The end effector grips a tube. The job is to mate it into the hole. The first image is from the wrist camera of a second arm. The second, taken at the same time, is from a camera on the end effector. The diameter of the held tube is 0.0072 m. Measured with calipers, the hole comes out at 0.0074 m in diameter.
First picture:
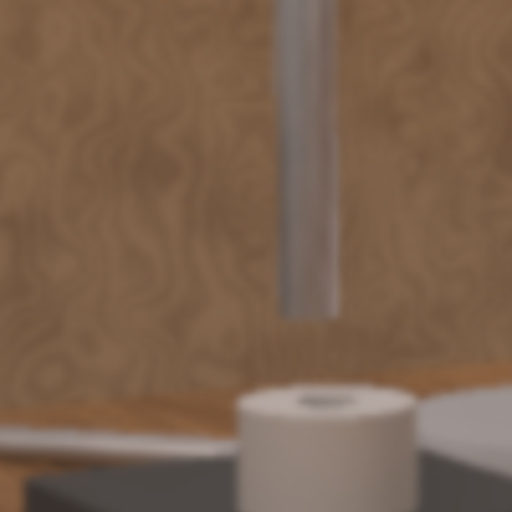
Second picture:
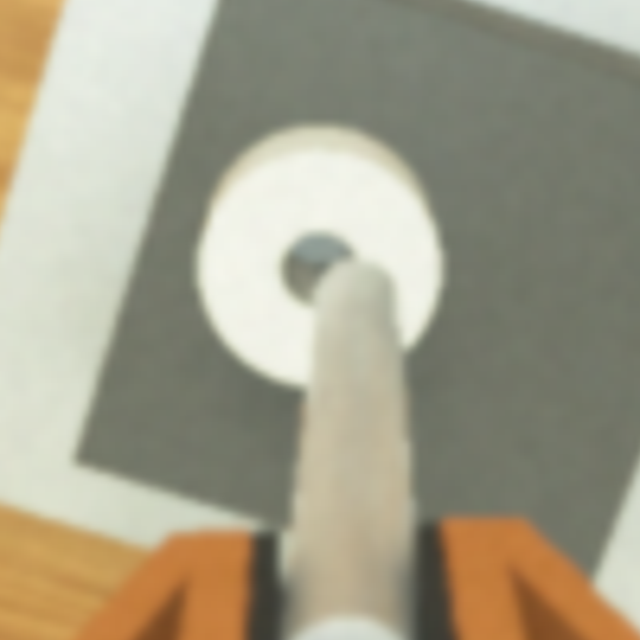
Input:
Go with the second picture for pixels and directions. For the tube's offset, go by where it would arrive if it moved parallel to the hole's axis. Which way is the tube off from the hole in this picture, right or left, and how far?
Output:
Right, 3.3 mm
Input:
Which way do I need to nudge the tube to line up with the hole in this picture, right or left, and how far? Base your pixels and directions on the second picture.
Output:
Left, 3.3 mm
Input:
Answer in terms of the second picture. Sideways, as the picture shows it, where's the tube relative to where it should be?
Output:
Too far right
